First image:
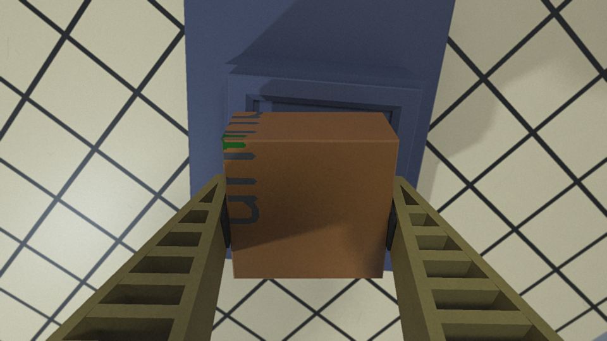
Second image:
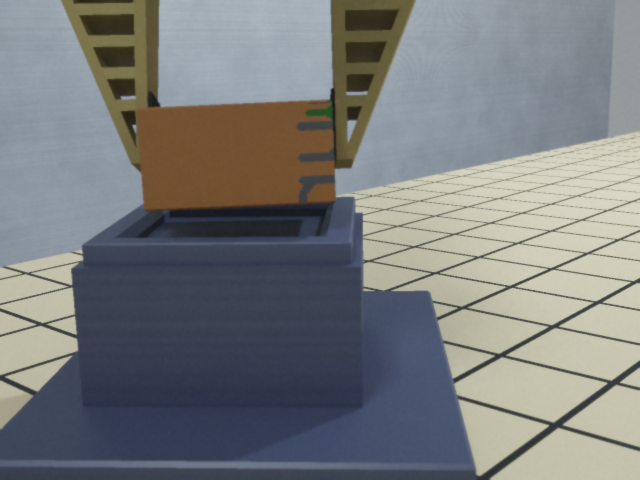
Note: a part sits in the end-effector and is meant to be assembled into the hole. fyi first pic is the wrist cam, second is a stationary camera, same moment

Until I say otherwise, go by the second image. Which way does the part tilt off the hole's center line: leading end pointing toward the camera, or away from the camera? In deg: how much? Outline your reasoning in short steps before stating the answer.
If it were straight, the part would be seen about 81° from end-on
It's seen about 84° from end-on
Its back end leans 84 - 81 = 3° away from the camera, so its leading end points toward the camera
Answer: 3° toward

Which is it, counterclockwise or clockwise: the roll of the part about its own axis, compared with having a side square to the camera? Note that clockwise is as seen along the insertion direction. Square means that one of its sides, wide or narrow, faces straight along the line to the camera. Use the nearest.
clockwise

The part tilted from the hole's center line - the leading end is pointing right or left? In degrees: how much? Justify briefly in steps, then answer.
Leading end at (246, 197)
20 mm back along its center line: (241, 112)
If it were straight, that would be at (243, 112)
The difference has a component of 1.5 px left
At about 4.32 px/mm, that's 1.5 / 4.32 = 0.3 mm
Its back end leans asin(0.3 / 20) = 1° that way, so its leading end points right
Answer: 1° right

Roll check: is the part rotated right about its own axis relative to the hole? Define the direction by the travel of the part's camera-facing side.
yes

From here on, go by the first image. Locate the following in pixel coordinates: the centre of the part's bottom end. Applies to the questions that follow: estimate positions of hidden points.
(307, 177)

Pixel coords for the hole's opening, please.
(316, 172)

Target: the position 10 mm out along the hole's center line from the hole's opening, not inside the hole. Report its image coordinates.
(317, 185)

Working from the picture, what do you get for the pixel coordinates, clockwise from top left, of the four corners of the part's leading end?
(236, 112), (380, 113), (368, 232), (245, 232)

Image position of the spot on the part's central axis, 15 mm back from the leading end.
(308, 202)

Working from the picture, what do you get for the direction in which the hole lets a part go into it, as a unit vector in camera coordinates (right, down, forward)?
[0.02, -0.38, 0.93]

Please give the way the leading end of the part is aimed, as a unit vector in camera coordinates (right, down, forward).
[-0.01, -0.44, 0.90]

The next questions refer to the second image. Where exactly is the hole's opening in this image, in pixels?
(235, 217)

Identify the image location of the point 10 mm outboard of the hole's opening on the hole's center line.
(233, 175)

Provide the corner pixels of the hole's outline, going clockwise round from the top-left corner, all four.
(125, 236), (169, 202), (326, 201), (317, 234)

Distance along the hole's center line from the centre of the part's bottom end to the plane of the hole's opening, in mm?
4.6 mm

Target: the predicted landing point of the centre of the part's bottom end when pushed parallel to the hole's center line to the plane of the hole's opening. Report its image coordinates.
(247, 217)

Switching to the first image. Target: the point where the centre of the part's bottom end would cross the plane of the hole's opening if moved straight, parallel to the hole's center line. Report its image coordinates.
(307, 171)

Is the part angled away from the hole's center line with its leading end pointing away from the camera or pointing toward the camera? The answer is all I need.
toward
